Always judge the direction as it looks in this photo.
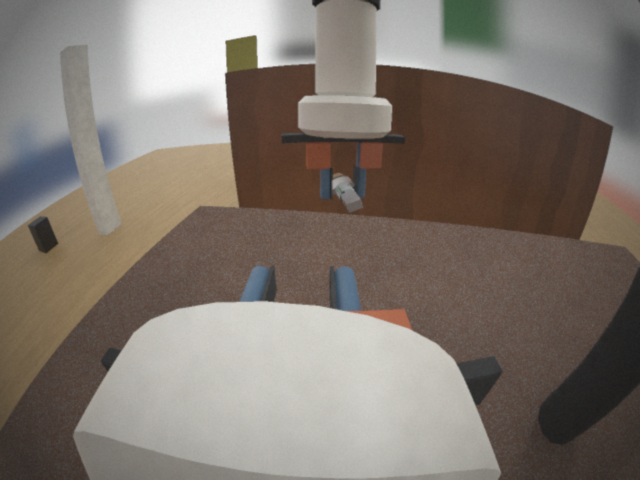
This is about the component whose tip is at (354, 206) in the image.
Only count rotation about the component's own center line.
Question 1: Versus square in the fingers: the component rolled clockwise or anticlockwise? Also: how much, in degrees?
20° anticlockwise

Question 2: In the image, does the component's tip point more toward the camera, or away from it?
Toward
